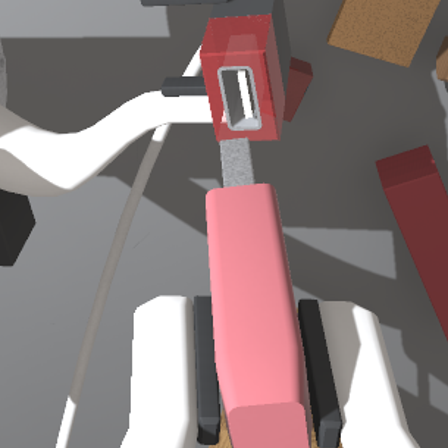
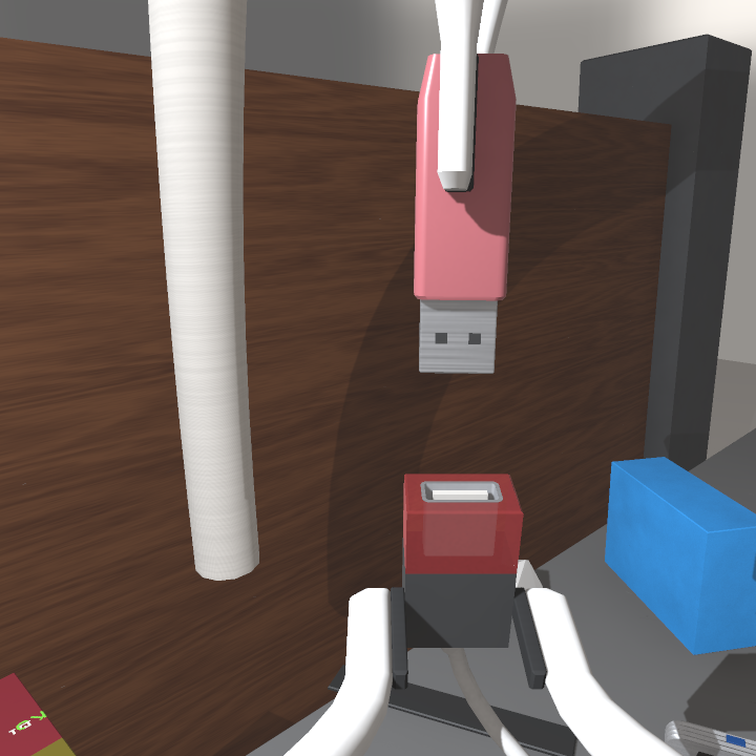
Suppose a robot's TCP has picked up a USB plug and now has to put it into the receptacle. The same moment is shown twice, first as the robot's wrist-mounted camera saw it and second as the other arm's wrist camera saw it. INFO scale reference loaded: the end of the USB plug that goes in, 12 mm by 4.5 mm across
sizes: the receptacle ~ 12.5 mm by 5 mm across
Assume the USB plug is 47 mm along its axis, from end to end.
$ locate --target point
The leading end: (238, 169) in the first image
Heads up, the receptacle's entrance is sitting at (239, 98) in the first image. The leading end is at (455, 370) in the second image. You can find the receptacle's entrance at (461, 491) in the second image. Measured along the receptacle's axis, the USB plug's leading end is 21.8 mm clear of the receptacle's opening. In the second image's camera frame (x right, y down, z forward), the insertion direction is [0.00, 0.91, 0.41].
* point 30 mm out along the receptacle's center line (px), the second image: (471, 328)
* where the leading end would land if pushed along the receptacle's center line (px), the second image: (449, 483)
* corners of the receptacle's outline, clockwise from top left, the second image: (424, 483), (494, 483), (499, 500), (426, 500)

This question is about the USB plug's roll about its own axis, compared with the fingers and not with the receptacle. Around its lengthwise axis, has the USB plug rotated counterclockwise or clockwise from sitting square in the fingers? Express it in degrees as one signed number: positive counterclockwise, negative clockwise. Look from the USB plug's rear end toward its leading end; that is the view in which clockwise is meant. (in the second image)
10
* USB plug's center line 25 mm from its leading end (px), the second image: (461, 213)

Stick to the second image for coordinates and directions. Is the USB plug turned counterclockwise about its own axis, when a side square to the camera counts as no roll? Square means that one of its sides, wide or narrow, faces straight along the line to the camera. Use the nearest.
yes

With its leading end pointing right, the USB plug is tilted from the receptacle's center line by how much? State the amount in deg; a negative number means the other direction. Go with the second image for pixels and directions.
1

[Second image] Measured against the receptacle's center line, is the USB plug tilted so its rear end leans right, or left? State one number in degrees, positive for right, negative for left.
-1
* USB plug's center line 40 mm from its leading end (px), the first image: (264, 388)

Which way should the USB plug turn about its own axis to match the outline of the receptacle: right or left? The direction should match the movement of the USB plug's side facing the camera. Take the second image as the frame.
right
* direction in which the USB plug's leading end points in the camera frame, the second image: [-0.01, 0.97, 0.22]
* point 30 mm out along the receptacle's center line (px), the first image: (216, 213)
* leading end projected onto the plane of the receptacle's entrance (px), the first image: (253, 90)

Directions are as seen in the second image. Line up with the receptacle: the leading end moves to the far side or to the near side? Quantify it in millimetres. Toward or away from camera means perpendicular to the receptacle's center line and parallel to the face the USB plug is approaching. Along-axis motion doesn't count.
near side, 2.4 mm

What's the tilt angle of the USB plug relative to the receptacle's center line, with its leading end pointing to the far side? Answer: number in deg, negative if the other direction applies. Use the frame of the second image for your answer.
-11

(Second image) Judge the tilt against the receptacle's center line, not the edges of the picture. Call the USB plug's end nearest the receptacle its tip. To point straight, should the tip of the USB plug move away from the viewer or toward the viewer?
away
